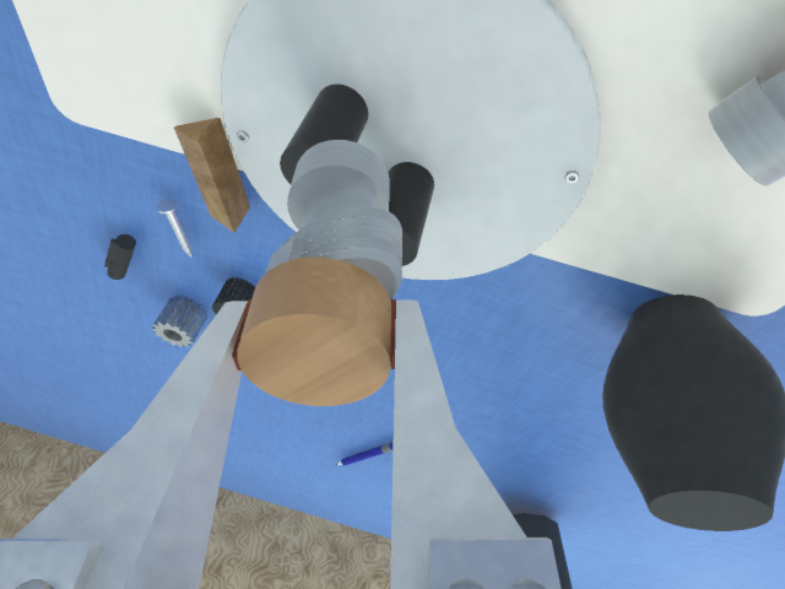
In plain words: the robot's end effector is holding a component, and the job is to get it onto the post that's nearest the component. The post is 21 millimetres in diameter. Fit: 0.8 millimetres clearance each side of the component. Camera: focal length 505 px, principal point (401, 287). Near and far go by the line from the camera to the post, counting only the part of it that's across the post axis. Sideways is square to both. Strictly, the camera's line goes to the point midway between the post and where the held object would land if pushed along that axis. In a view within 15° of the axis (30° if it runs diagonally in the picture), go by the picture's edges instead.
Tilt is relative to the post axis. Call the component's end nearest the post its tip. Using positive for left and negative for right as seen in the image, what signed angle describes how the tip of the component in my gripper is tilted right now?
8°

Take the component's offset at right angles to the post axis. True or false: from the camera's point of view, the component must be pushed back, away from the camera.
True

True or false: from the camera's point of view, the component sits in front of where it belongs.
True

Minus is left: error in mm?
11.1 mm

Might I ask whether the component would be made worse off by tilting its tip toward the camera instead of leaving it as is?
No

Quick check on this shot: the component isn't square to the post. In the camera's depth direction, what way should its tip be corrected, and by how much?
Toward the camera, 9°

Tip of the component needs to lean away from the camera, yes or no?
No
